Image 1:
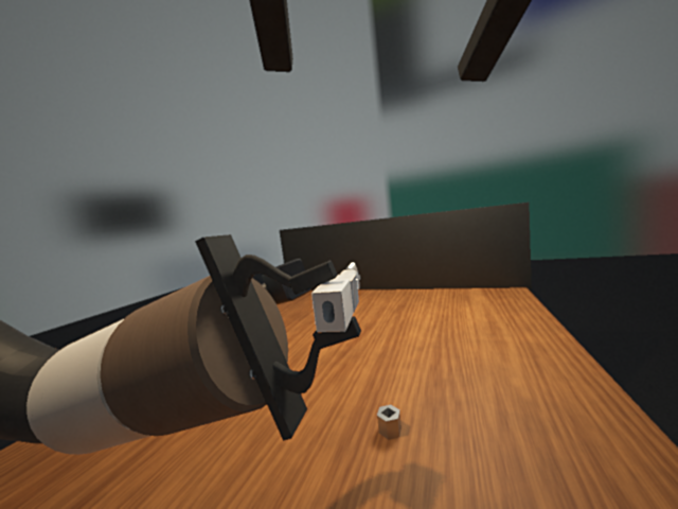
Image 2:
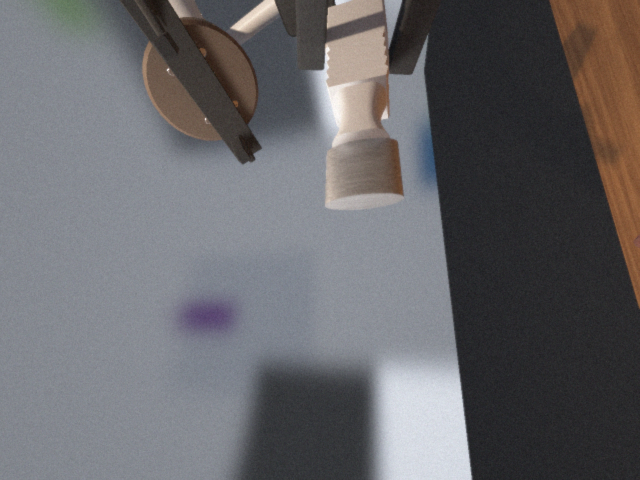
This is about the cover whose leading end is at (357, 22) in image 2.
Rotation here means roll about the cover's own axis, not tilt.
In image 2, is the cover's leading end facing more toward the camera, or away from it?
away

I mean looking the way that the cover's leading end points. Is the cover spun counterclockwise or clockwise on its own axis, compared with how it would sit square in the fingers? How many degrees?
counterclockwise, 18°

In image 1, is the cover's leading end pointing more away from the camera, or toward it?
toward

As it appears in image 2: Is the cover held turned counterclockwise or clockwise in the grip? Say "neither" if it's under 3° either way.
counterclockwise

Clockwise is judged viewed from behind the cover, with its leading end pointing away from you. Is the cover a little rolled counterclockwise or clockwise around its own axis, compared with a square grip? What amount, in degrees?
counterclockwise, 18°
